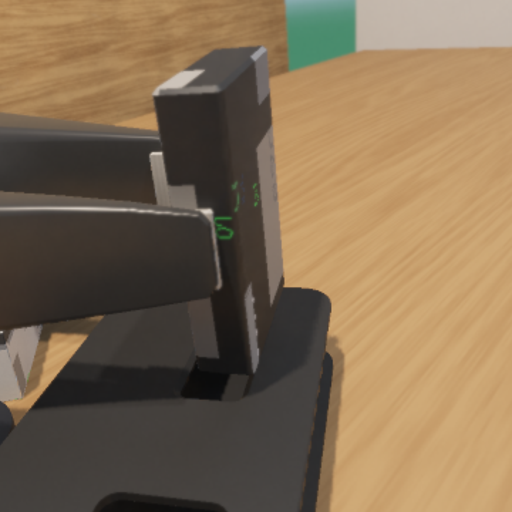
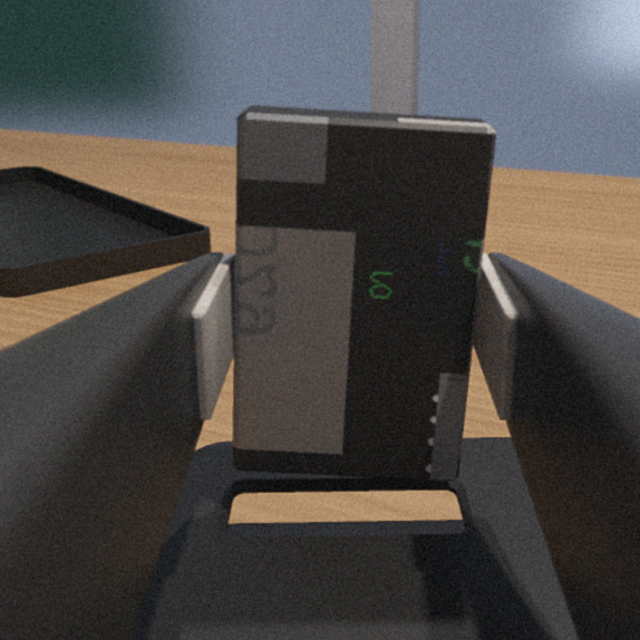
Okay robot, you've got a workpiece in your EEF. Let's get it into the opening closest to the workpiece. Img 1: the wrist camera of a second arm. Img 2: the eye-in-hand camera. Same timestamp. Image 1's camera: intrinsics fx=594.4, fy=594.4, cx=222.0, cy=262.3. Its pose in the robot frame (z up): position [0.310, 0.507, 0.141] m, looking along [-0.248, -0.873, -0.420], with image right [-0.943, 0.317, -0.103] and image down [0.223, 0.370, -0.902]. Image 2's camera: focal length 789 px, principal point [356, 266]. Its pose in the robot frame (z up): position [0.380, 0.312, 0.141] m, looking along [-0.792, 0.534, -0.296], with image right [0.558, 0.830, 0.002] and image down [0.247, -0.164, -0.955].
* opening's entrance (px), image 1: [229, 345]
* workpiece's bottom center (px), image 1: [245, 324]
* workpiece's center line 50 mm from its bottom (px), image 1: [223, 130]
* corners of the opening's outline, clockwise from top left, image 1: [220, 303], [271, 305], [240, 398], [177, 394]
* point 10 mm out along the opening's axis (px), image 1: [225, 311]
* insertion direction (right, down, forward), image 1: [0.10, 0.90, 0.42]
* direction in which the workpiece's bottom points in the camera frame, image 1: [0.11, 0.88, 0.47]
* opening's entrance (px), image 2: [345, 505]
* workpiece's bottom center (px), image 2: [345, 459]
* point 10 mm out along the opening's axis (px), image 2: [345, 457]
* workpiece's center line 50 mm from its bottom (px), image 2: [362, 196]
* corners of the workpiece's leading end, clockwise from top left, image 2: [244, 437], [446, 448], [453, 481], [236, 470]
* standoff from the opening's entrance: 7 mm
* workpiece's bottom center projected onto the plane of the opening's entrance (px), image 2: [345, 489]
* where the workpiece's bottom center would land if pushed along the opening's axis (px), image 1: [247, 346]
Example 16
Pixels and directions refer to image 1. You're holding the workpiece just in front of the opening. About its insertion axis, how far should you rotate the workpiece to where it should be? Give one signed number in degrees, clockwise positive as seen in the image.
-2°
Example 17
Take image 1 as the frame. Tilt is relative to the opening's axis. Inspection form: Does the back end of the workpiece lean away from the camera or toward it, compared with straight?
The back end leans 3° toward the camera.
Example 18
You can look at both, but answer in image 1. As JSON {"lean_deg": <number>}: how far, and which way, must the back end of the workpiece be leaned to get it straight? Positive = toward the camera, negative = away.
{"lean_deg": -3}
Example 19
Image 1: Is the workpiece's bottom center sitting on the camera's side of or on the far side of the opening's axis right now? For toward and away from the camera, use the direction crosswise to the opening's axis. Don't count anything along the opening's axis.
camera's side
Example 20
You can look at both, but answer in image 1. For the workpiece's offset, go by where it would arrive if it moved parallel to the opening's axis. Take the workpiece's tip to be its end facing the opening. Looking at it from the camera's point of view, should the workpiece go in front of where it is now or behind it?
behind
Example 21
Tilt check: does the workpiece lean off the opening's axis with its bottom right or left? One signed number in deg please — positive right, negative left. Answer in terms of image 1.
1
